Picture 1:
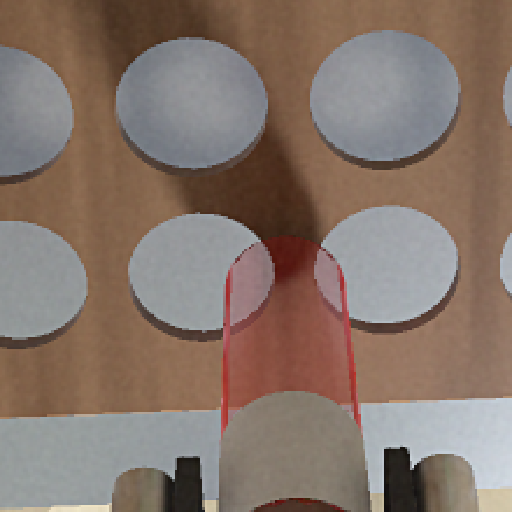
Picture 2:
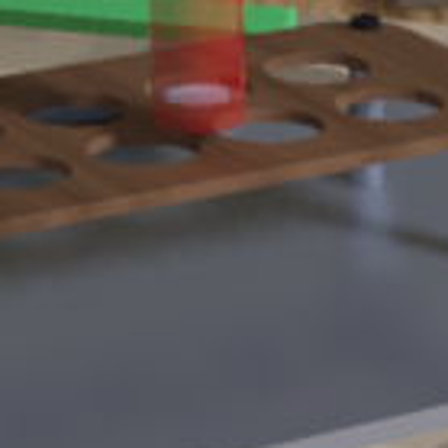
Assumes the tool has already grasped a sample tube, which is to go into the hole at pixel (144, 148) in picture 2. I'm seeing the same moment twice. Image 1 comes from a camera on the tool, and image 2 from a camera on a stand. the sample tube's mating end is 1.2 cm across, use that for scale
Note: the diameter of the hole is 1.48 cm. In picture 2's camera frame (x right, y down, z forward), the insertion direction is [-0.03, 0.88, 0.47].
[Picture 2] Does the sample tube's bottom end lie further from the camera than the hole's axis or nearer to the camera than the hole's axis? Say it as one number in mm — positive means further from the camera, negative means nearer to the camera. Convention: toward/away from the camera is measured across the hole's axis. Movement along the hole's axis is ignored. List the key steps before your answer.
Picture 2: tip at [199, 121], hole at [144, 148]
Picture 1: tip at [285, 284], hole at [201, 278]
Let g be the gap along the axis, d the offset away from picture 2's camera, and s the offset to the right in picture 2
s ≈ 7.3 mm
In picture 2 it looks 3.4 mm out along the axis: 0.95 g + 0.31 d = 3.4
In picture 1 it looks 0.2 mm out along the axis: 0.52 g - 0.79 d + 0.33 s = 0.2
Solving: g = 2.2 mm, d = 4.2 mm
Answer: 4.2
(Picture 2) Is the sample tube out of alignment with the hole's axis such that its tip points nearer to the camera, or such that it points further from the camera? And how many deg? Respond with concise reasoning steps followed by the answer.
Tip at [199, 121]
10 mm back along its center line: [197, 46]
If it were straight, that would be at [197, 46]
The difference has a component of 0.0 px further from the camera
At about 2.26 px/mm, that's 0.0 / 2.26 = 0.0 mm
Its rear end leans asin(0.0 / 10) = 0° that way
Answer: 0°
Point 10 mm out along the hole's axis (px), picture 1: [197, 334]
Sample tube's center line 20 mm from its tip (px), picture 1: [290, 407]
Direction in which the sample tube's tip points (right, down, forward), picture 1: [-0.02, -0.33, 0.94]
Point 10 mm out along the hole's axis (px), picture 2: [141, 73]
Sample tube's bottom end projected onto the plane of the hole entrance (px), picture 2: [199, 137]
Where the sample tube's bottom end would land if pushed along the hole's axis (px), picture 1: [284, 273]
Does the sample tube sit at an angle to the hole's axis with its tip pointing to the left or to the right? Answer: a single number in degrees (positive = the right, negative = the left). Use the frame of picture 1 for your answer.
0
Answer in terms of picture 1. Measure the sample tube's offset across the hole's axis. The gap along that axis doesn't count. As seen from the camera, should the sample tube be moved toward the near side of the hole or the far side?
far
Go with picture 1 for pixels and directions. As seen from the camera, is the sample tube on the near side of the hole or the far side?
near
